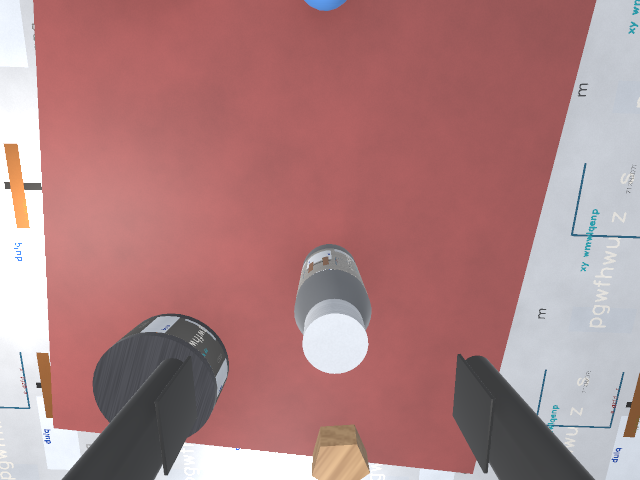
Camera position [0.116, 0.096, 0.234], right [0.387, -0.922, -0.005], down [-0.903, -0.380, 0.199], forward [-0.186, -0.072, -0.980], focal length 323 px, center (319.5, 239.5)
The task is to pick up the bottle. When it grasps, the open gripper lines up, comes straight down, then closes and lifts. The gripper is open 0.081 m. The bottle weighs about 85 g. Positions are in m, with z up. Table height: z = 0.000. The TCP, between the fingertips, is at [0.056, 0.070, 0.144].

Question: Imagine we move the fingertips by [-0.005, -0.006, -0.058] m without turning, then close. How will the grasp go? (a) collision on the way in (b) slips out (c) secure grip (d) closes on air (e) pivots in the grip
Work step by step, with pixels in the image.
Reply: Open fingertips: [247, 323] and [412, 322]
Their height above the table: 0.086 m
Way in: clear.
The fingers overlap it by 0.022 m from their tips.
Width at the pads: 0.030 m
Once gripped, the pads press on it about 25° from head-on.
Weight: about 85 g
Center of mass: [331, 293], 0.001 m horizontally from the middle of where it's gripped
The pads can hold that.
Answer: c

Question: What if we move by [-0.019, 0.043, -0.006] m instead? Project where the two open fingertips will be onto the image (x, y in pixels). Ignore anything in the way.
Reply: [58, 378] and [303, 376]

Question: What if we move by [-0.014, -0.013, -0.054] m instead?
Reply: [254, 347] and [421, 346]

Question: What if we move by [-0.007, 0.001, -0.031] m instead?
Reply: [216, 353] and [414, 351]

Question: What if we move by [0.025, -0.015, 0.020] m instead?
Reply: [252, 376] and [593, 373]
